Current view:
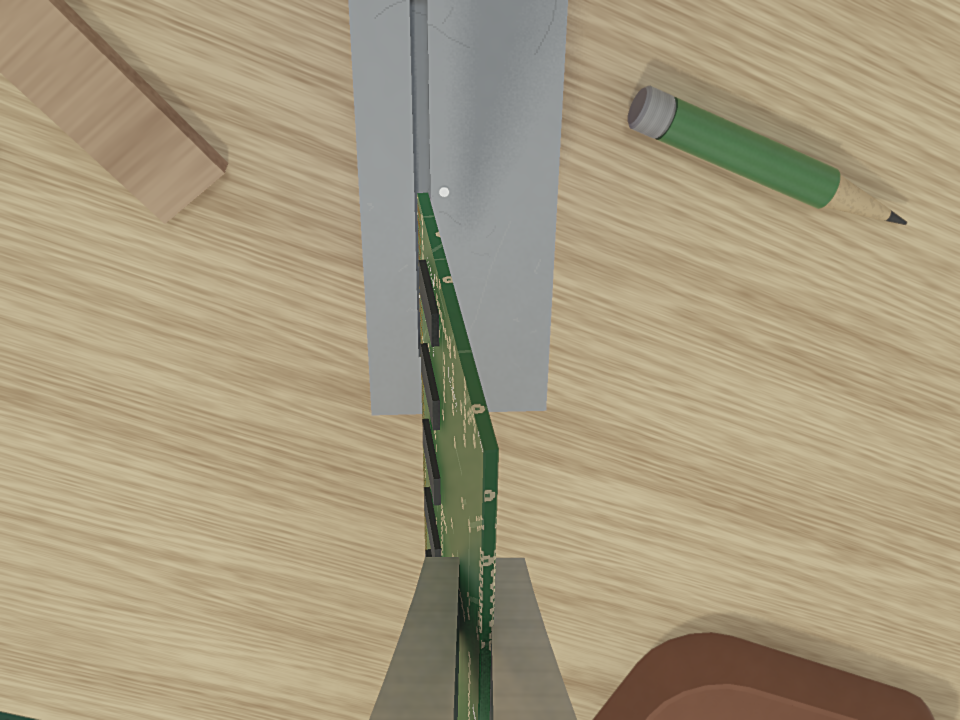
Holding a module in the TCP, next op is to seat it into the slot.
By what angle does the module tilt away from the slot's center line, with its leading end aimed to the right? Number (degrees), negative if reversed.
-6

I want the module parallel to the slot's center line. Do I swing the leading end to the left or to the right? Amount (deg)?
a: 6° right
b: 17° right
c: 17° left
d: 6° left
a

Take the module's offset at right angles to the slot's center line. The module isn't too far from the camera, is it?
Yes, it is.

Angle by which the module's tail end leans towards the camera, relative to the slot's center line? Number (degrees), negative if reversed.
-2
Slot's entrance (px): (422, 191)
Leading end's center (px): (426, 410)
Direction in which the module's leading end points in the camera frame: [-0.16, -0.56, 0.81]
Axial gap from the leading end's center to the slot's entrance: 60 mm
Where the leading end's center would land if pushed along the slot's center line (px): (421, 246)
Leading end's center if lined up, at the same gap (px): (428, 345)
